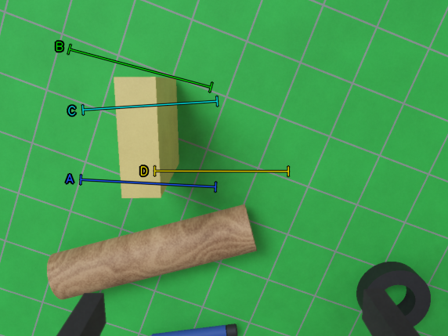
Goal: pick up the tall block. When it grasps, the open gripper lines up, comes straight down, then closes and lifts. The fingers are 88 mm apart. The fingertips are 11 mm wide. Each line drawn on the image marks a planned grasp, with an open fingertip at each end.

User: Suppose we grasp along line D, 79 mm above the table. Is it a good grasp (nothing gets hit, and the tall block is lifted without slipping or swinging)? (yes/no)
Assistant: no
